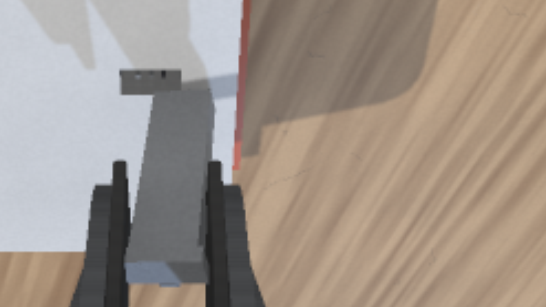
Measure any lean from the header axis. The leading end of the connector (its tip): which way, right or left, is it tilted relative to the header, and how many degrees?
Right, 6°
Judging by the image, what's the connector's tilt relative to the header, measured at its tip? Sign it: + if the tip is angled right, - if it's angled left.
6°
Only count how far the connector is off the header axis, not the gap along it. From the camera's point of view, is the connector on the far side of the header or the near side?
The far side
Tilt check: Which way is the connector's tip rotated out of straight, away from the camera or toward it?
The tip is rotated 7° toward the camera.
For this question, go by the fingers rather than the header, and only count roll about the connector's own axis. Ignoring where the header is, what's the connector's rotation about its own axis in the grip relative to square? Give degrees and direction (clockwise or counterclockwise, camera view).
11° counterclockwise
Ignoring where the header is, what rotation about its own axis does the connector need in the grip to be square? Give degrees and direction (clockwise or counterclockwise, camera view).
11° clockwise
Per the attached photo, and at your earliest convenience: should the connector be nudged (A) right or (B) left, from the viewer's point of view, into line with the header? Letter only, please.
B
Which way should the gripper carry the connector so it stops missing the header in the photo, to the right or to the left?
It should carry it to the left.
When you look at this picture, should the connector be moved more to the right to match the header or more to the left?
left
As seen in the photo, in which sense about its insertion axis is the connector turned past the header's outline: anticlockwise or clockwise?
anticlockwise
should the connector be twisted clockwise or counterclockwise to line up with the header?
clockwise
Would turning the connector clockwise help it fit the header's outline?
Yes.
